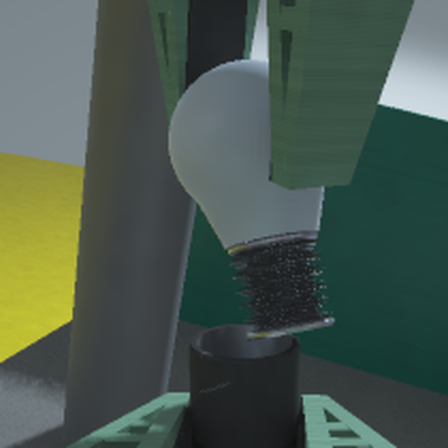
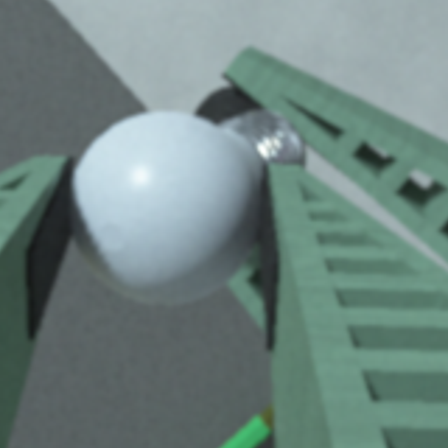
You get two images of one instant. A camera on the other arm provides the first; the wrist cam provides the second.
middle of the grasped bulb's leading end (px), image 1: (290, 332)
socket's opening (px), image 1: (244, 341)
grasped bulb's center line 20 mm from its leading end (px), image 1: (264, 201)
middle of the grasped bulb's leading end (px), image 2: (266, 153)
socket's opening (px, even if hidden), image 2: (225, 171)
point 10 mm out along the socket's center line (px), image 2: (218, 191)
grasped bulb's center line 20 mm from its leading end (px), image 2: (201, 188)
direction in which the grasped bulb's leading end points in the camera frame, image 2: [0.51, -0.28, 0.81]
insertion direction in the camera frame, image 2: [0.16, -0.33, 0.93]
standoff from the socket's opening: 2.5 mm
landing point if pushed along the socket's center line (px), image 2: (268, 148)
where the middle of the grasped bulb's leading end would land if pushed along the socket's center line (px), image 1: (290, 348)

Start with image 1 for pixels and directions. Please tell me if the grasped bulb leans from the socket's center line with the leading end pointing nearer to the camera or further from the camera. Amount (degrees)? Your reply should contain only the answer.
19° nearer

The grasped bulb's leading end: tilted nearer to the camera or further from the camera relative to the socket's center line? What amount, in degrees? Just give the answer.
19° nearer

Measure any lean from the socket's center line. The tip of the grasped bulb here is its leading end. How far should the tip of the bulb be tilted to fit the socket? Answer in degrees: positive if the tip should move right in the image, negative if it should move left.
-12°

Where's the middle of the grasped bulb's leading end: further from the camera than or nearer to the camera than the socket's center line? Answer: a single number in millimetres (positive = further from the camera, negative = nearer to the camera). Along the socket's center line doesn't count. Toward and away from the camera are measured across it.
-3.0

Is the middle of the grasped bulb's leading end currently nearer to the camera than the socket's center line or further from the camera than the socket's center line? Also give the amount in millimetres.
3.0 mm nearer
